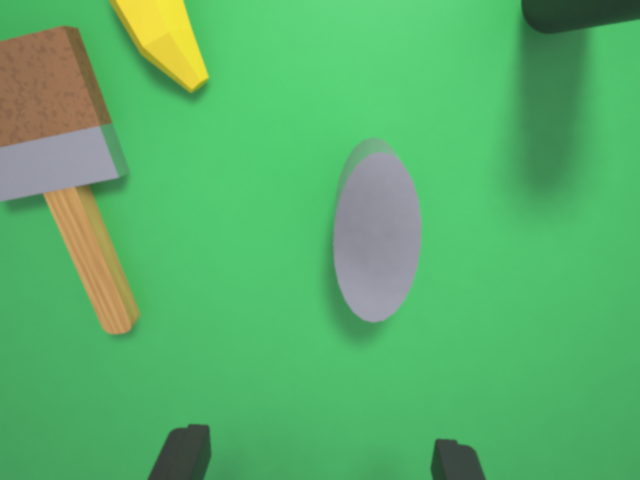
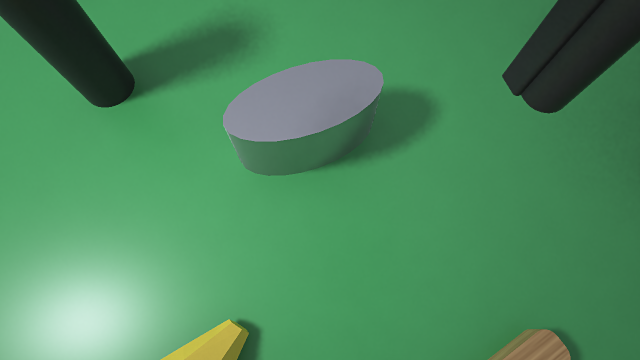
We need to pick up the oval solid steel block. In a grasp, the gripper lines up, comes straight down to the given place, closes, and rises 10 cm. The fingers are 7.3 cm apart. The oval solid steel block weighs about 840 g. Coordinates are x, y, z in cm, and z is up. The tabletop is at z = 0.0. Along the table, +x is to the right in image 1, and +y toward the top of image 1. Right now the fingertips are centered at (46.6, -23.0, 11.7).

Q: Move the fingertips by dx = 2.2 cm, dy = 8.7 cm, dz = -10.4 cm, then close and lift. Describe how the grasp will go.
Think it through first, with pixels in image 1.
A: Open fingertips: (299, 132) and (453, 138)
Their height above the table: 1.3 cm
Way in: clear.
The fingers overlap it by 3.0 cm from their tips.
They meet a corner or a slope.
That's too steep for friction to hold.
Answer: It slips out as the fingers close.

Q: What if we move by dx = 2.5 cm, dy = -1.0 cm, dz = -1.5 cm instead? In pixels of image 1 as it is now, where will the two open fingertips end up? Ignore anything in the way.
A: (292, 432) and (492, 444)
